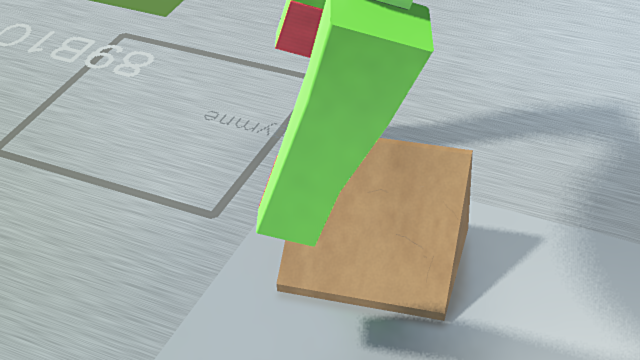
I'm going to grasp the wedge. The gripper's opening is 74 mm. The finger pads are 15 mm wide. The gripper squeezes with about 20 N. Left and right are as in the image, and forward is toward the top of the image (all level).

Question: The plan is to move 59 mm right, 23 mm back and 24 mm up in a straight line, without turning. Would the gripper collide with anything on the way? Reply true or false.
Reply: false
